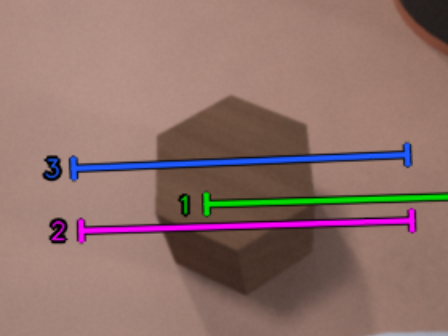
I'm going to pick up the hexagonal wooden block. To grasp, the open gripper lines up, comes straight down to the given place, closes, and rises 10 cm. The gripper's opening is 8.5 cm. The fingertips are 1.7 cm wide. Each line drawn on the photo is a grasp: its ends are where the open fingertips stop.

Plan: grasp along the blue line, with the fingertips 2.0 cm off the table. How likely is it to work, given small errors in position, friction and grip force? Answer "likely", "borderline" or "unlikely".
likely
